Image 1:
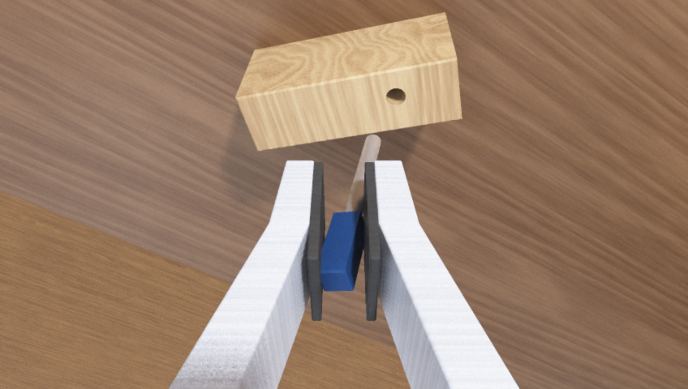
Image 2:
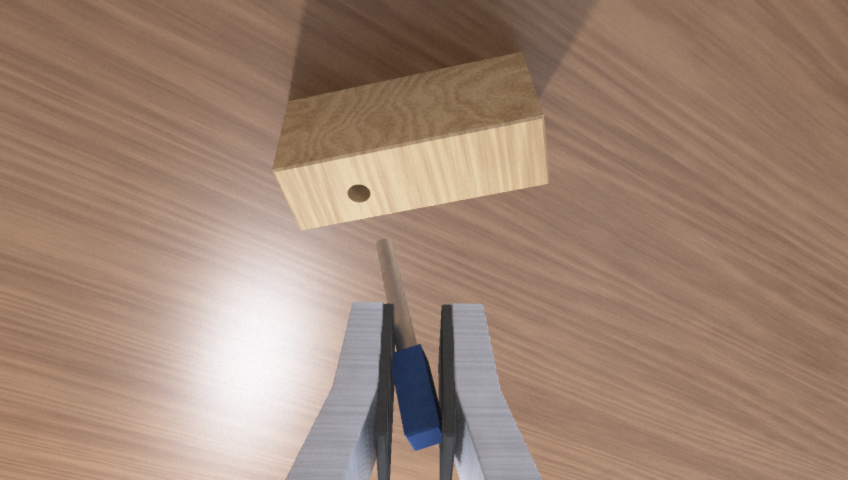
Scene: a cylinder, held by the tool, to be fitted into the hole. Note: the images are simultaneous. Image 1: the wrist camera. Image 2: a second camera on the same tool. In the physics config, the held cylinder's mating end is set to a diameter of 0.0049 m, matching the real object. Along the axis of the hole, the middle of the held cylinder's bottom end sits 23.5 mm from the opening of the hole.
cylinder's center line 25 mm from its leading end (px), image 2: (399, 315)
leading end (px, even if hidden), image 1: (373, 139)
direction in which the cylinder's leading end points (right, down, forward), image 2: [-0.20, -0.67, 0.71]

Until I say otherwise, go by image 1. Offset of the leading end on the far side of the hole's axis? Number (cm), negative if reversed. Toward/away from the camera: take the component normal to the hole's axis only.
0.11

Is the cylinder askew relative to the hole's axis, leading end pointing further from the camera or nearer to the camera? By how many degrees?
1 degree further

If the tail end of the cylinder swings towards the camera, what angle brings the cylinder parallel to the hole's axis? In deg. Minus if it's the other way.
-1
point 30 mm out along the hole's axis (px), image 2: (355, 266)
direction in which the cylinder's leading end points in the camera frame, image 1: [0.20, -0.65, 0.73]
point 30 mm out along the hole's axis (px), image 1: (398, 148)
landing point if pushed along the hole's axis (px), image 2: (384, 188)

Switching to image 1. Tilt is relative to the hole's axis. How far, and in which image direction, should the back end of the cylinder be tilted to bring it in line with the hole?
9° to the right

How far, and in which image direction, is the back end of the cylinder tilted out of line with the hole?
9° to the left
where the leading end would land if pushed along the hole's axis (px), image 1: (374, 100)
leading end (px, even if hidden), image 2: (384, 243)
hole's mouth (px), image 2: (359, 193)
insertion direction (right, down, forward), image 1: [0.05, -0.67, 0.74]
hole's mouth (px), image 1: (395, 96)
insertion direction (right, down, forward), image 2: [-0.04, -0.68, 0.73]
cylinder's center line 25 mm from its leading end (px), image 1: (359, 191)

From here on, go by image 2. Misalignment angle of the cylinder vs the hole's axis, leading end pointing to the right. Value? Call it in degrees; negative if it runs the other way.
-9

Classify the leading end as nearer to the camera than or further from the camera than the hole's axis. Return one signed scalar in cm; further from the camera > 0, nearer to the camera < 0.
-0.21

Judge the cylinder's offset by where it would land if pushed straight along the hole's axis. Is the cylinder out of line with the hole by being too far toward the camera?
Yes
